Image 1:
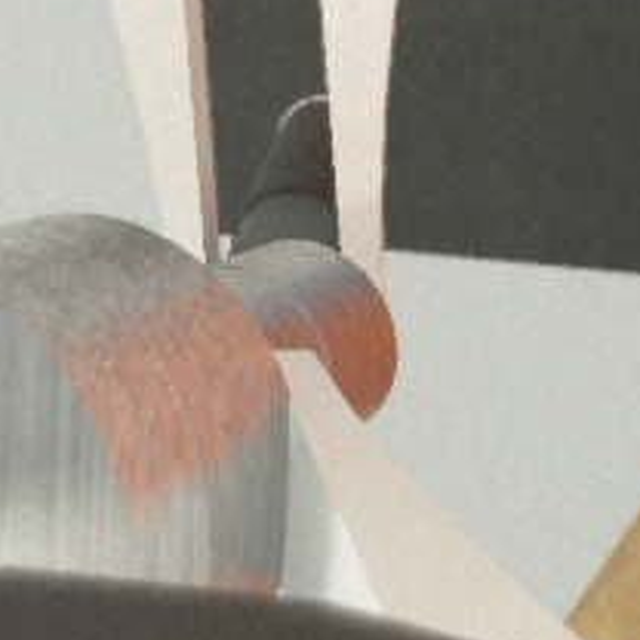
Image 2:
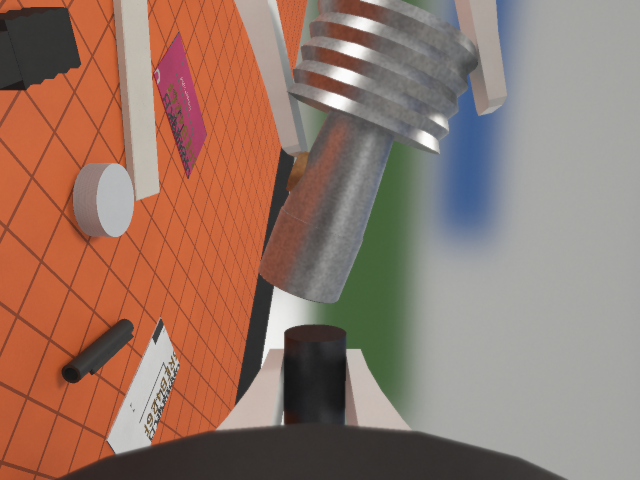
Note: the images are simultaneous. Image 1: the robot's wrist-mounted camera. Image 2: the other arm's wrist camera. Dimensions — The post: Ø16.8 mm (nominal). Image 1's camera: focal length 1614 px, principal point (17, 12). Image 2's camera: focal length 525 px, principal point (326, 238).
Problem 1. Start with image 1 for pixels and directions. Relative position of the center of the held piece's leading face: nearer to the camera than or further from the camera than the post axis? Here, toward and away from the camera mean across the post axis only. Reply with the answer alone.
nearer

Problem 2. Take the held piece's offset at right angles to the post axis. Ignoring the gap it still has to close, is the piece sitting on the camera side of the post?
Yes

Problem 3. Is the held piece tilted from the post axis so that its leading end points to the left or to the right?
right

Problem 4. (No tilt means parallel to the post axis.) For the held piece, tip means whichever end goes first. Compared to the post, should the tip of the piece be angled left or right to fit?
Left.
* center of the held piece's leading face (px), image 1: (302, 339)
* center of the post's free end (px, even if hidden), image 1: (272, 325)
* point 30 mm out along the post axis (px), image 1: (248, 409)
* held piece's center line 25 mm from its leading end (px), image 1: (195, 391)
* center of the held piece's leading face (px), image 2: (298, 284)
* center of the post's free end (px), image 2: (315, 332)
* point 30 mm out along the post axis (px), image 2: (316, 221)
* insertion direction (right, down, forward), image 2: [-0.01, 0.99, 0.11]
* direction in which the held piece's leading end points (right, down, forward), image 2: [-0.37, 0.91, 0.17]
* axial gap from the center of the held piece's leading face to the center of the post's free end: 13.7 mm
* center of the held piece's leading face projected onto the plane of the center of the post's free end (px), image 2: (297, 335)
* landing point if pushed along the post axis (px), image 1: (310, 305)
